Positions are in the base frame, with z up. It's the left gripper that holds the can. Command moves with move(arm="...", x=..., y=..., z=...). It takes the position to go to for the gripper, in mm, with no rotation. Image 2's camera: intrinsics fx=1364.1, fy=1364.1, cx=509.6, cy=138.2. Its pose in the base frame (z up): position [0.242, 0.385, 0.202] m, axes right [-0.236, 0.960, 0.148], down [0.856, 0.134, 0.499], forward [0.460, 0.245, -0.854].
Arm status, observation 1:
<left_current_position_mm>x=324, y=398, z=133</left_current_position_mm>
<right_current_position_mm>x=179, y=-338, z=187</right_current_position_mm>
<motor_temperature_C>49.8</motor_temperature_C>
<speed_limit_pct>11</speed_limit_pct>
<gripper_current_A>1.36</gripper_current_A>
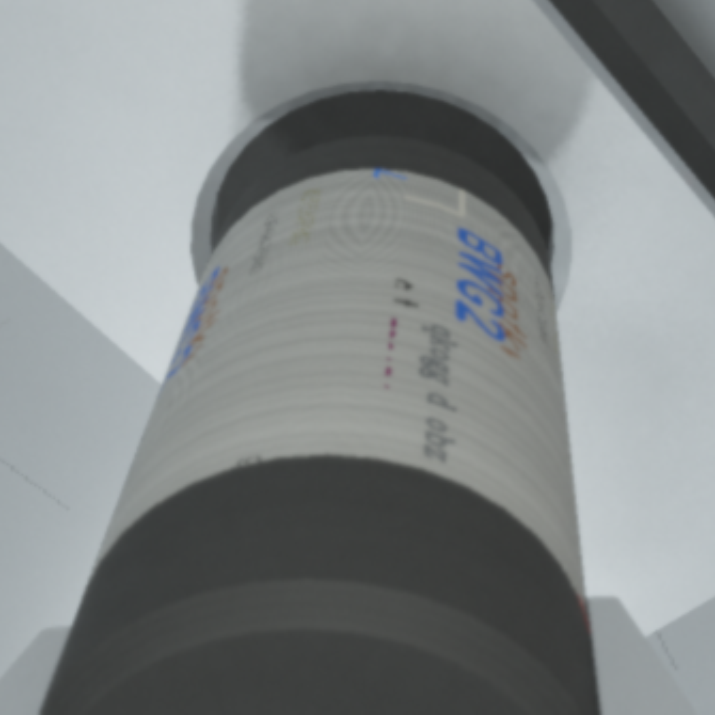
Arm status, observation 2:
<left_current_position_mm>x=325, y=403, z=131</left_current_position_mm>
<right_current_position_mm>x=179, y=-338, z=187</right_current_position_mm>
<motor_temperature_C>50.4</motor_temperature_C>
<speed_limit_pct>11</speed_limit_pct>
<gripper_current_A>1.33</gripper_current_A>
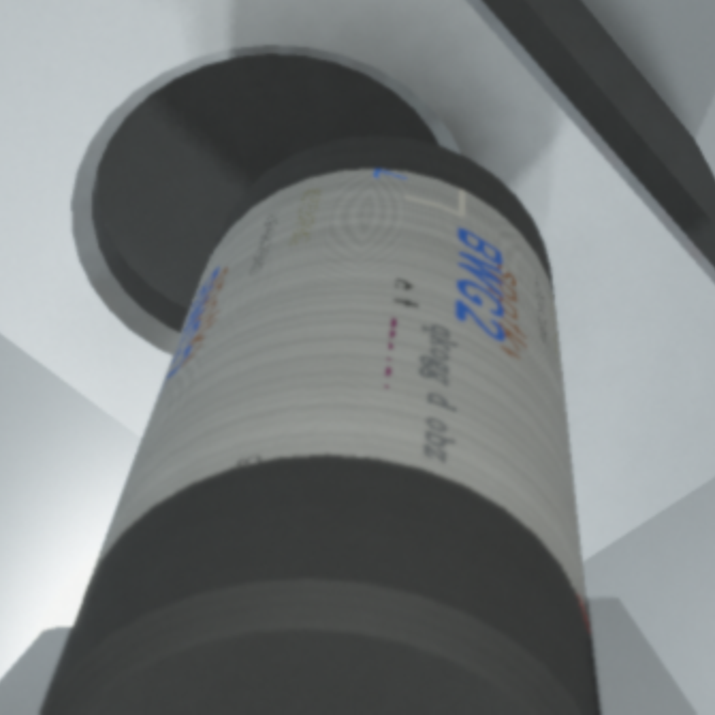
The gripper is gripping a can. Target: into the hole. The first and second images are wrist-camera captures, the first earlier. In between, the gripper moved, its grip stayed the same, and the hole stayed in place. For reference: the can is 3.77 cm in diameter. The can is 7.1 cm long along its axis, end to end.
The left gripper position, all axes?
x=325, y=403, z=131
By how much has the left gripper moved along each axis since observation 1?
x=1, y=5, z=-2
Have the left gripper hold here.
move(arm="left", x=325, y=403, z=131)
